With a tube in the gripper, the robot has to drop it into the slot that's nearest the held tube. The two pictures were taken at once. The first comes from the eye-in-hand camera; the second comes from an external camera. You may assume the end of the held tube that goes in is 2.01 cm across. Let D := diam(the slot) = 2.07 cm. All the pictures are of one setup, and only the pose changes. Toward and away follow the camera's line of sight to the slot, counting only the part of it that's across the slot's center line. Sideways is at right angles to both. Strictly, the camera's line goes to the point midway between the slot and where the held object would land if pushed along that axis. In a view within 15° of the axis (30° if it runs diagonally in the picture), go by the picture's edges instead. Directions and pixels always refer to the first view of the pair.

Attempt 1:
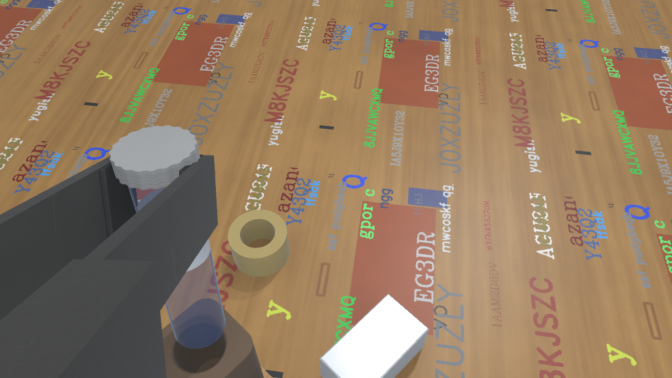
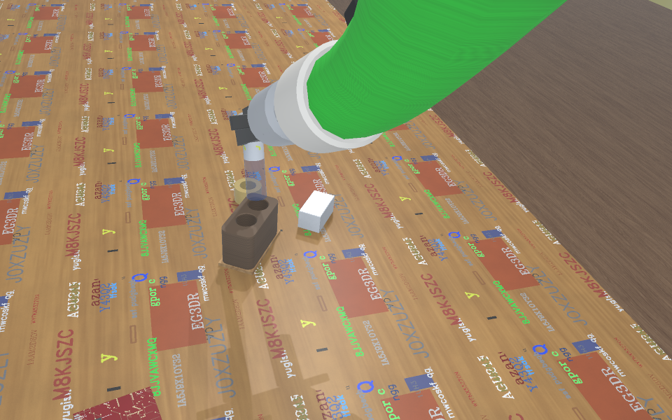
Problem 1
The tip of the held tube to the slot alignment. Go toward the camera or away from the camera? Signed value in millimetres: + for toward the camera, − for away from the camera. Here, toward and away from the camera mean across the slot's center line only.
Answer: 4.3
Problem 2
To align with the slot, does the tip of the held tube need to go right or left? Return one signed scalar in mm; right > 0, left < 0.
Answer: -3.5
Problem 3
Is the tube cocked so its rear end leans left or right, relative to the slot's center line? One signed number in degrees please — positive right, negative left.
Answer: 7
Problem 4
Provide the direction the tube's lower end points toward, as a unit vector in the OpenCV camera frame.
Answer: [0.00, 0.79, 0.61]
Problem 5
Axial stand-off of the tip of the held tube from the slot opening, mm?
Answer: 4.4 mm

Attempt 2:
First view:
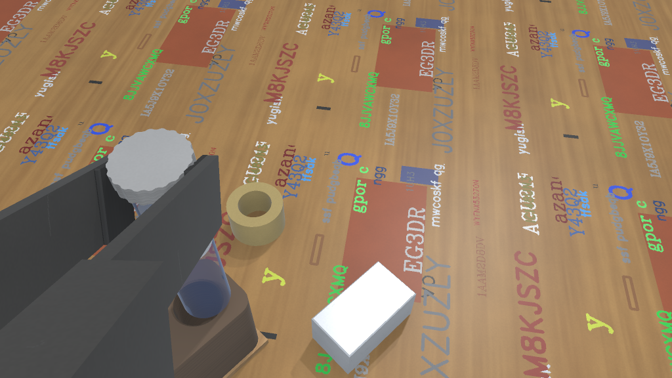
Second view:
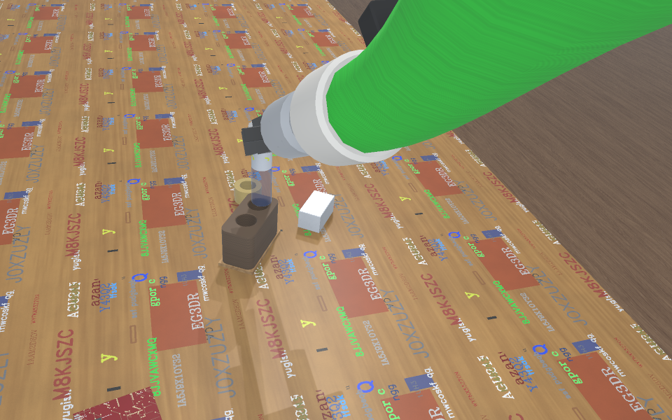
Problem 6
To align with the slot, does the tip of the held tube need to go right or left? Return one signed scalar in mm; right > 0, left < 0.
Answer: -4.4
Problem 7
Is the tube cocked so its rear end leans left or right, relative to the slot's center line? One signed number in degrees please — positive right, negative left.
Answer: -1
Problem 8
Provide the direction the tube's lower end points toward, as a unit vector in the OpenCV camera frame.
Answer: [0.00, 0.63, 0.77]
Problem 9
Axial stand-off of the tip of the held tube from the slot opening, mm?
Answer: 1.4 mm
